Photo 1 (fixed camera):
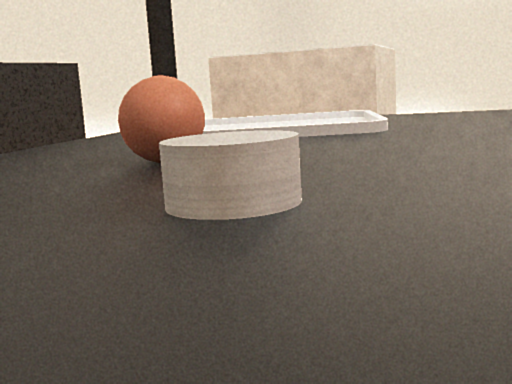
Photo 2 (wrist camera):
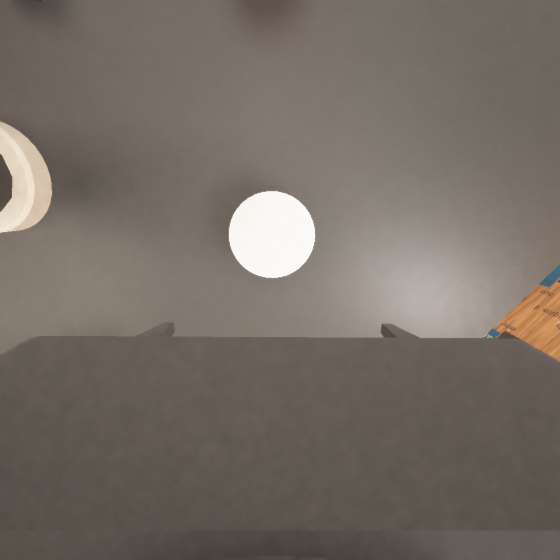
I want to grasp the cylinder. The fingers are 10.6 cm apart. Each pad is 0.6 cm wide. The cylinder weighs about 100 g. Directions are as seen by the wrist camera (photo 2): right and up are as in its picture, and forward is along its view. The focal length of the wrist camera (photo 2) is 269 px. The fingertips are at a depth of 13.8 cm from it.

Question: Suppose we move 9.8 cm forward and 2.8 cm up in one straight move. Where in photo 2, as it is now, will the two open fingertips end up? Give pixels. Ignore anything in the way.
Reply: (217, 274) and (338, 275)

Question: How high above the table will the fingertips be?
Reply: 1.7 cm

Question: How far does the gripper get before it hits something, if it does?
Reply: All the way

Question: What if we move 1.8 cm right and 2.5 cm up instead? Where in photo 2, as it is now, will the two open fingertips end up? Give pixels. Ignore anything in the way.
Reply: (208, 278) and (415, 279)

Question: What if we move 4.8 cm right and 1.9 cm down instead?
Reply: (268, 363) and (474, 364)

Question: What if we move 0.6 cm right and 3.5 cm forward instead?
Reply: (204, 317) and (369, 318)

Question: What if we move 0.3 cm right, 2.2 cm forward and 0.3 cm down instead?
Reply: (193, 325) and (372, 326)

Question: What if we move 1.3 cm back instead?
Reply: (163, 331) and (391, 332)

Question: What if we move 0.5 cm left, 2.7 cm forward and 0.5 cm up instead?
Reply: (184, 311) and (357, 312)

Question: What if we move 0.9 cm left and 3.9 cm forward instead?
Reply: (184, 316) and (345, 317)

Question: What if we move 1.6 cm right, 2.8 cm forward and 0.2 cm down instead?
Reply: (219, 321) and (390, 322)
